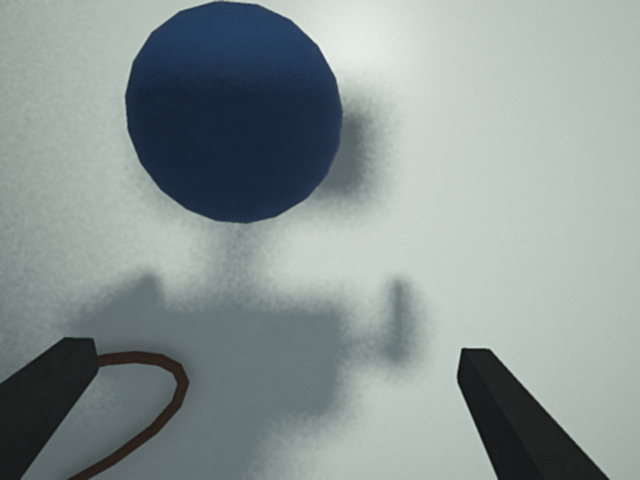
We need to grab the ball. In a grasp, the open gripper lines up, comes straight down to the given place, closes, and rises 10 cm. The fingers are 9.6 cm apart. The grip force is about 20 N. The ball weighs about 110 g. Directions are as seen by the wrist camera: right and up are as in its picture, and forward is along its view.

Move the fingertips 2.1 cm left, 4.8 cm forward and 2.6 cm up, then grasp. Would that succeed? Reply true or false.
false
